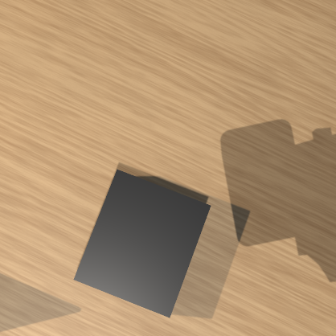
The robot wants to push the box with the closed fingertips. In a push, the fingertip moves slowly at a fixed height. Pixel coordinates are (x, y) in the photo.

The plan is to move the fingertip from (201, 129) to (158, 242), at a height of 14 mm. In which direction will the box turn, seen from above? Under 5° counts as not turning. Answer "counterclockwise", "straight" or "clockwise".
clockwise
